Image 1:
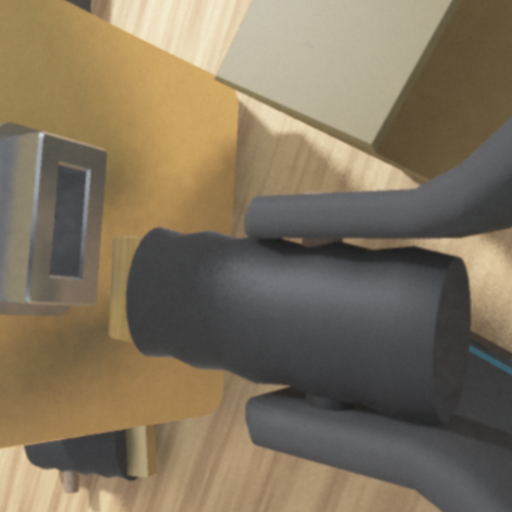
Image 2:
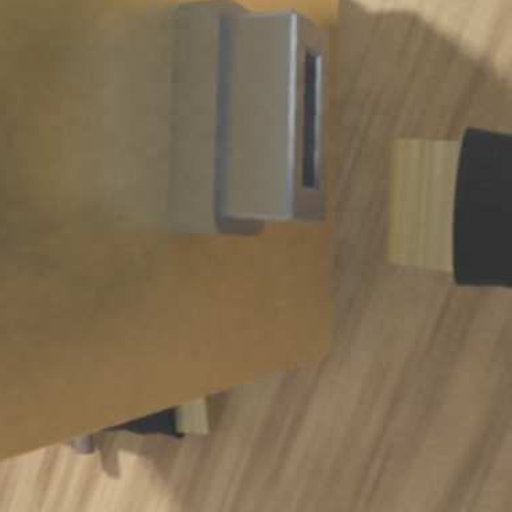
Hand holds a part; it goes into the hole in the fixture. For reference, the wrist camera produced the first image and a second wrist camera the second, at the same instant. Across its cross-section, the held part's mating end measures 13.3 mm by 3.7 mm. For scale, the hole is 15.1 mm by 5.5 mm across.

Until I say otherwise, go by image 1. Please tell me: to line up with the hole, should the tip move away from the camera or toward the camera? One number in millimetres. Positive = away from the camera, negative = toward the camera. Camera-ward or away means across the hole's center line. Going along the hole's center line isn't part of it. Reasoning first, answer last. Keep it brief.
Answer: Image 1: tip at (119, 285), hole at (70, 221)
Image 2: tip at (391, 198), hole at (311, 120)
Let g be the gap along the axis, d the offset away from image 1's camera, and s the offset downward in image 1
s ≈ 8.5 mm
In image 1 it looks 6.4 mm out along the axis: 0.7 g + 0.72 d - 0.05 s = 6.4
In image 2 it looks 7.5 mm out along the axis: 0.97 g + 0.26 d - 0.01 s = 7.5
Solving: g = 7.1 mm, d = 2.5 mm
So: -2.5
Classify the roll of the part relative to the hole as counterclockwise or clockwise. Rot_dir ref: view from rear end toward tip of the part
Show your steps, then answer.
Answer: Across its tip, its midline runs from (117, 332) to (121, 238)
Matched to the hole, that would run from (114, 333) to (125, 238)
So it's rolled about 6° counterclockwise
So: Counterclockwise
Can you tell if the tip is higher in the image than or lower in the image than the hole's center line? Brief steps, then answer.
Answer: Tip at (119, 285), hole at (70, 221)
Gap along the axis ≈ 7.2 mm
Pushed straight in, it lands at (81, 283)
Its miss has a component of 60.9 px down in the image
Scale that way ≈ 7.16 px/mm
Offset = 60.9 / 7.16 = 8.5 mm
So: Lower
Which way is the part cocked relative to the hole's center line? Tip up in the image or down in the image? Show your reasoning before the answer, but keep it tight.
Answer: Tip at (119, 285)
30 mm back along its center line: (337, 321)
If it were straight, that would be at (338, 302)
The difference has a component of 19.0 px down in the image
At about 9.85 px/mm, that's 19.0 / 9.85 = 1.9 mm
Its rear end leans asin(1.9 / 30) = 4° that way, so its tip points up in the image
So: Up
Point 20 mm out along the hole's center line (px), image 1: (188, 219)
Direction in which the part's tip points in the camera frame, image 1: [-0.72, -0.05, 0.69]
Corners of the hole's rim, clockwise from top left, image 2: (306, 49), (320, 58), (317, 188), (303, 185)
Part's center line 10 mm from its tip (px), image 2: (508, 210)
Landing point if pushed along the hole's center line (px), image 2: (318, 195)
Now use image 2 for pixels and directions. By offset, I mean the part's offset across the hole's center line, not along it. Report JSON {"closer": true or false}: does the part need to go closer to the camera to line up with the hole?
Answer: {"closer": true}
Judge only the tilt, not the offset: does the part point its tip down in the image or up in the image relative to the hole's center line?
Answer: Up
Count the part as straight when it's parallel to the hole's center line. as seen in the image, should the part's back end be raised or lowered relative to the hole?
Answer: it should be raised.
